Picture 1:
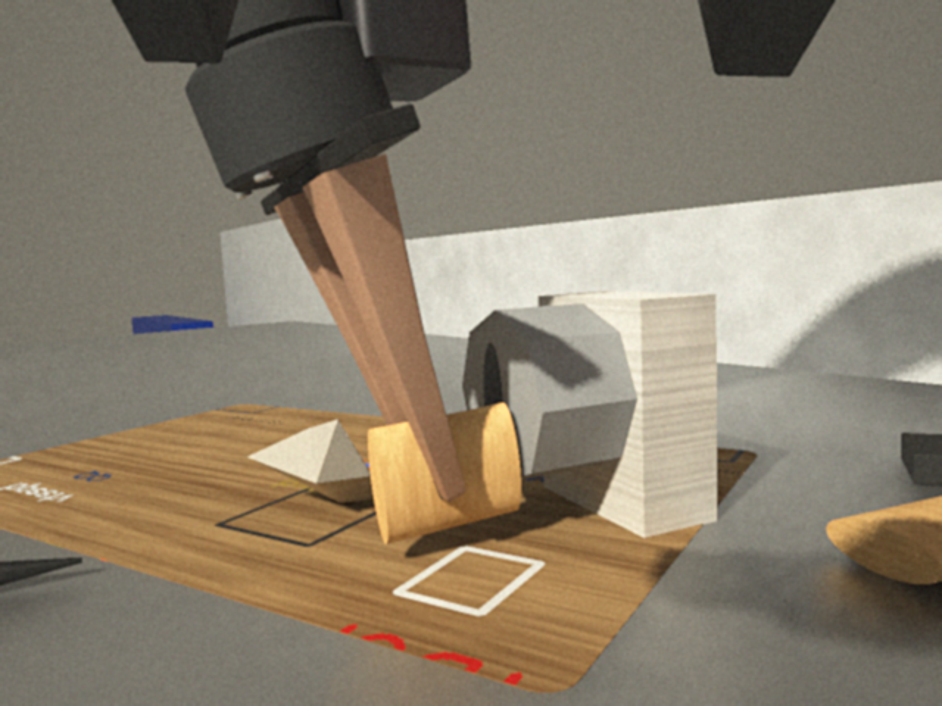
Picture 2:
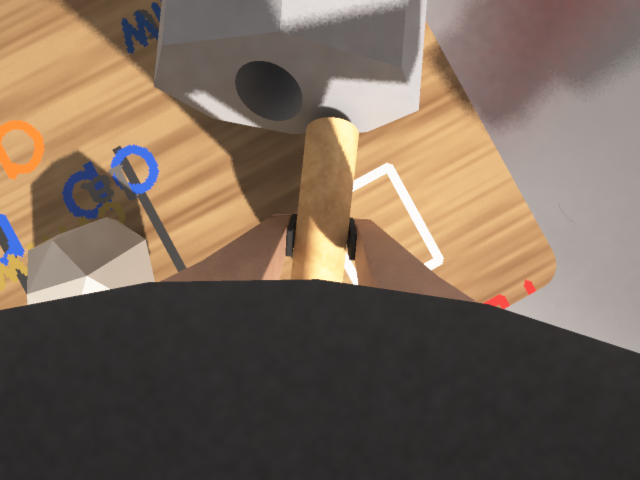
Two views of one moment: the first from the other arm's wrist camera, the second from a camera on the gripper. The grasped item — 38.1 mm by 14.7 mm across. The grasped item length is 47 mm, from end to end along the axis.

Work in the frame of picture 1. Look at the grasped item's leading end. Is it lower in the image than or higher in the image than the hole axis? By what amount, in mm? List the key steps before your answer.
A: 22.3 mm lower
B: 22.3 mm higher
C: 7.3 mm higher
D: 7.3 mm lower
Leading end at x=509, y=456, hole at x=492, y=395
Gap along the axis ≈ 2.5 mm
Pushed straight in, it lands at x=516, y=455
Its miss has a component of 63.0 px toward the bottom of the picture
Scale that way ≈ 2.82 px/mm
Offset = 63.0 / 2.82 = 22.3 mm
Final answer: A
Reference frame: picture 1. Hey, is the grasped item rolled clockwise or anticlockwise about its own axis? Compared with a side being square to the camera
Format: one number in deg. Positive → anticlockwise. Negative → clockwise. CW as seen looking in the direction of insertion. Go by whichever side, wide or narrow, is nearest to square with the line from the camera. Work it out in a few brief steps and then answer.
Across its leading end, its midline runs from x=503, y=404 to x=515, y=508
Square to the camera, that would run from x=497, y=404 to x=521, y=510
So it's rolled about 16° clockwise
Final answer: -16
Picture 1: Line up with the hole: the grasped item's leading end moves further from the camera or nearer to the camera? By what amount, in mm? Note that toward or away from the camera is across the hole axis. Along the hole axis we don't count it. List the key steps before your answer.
Picture 1: leading end at x=509, y=456, hole at x=492, y=395
Picture 2: leading end at x=332, y=134, hole at x=270, y=96
Let g be the gap along the axis, d the offset away from picture 1's camera, and s the offset downward in picture 1
s ≈ 22.3 mm
In picture 1 it looks -3.0 mm out along the axis: 0.9 g + 0.43 d - 0.02 s = -3.0
In picture 2 it looks 18.2 mm across the axis (right is positive): -0.94 d + 0.35 s = 18.2
Solving: g = 2.4 mm, d = -11.1 mm
Final answer: further, 11.1 mm
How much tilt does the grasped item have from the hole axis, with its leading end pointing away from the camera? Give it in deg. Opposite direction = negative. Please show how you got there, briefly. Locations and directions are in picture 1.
If it were straight, the grasped item would be seen about 64° from end-on
It's seen about 66° from end-on
Its back end leans 66 - 64 = 2° further from the camera, so its leading end points nearer to the camera
Final answer: -2
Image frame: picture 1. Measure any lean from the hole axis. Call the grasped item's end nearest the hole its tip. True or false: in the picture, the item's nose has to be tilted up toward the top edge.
False
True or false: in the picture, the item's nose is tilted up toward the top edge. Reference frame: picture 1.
True
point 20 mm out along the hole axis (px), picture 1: x=442, y=402
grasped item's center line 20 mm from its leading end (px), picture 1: x=456, y=469
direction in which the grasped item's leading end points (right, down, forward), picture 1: [0.91, -0.15, 0.38]
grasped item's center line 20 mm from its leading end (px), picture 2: x=324, y=204
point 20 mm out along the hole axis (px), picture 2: x=263, y=179
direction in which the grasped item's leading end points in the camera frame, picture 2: [0.11, -0.99, -0.03]
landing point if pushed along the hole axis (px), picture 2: x=333, y=125
